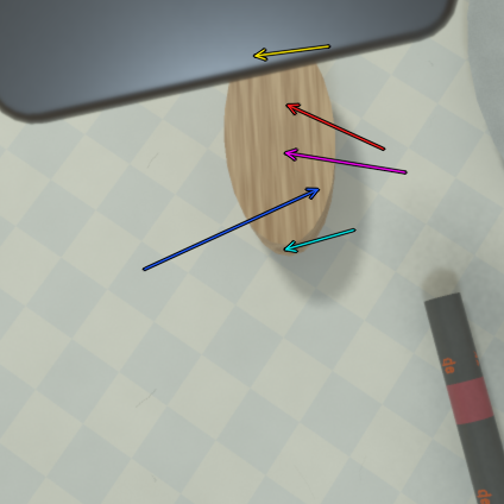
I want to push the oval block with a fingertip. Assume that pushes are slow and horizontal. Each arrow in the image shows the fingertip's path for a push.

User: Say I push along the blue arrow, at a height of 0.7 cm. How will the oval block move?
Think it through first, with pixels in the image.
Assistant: The push goes from (144, 269) to (317, 189).
In the image, it goes mostly right.
The center of mass is at (281, 145). Projected to the push's height, it's at (283, 151).
The push's line passes below the center of mass.
Pushing right, below the center of mass, turns it counterclockwise.
Answer: It slides, and turns counterclockwise by about 45° (seen from above).
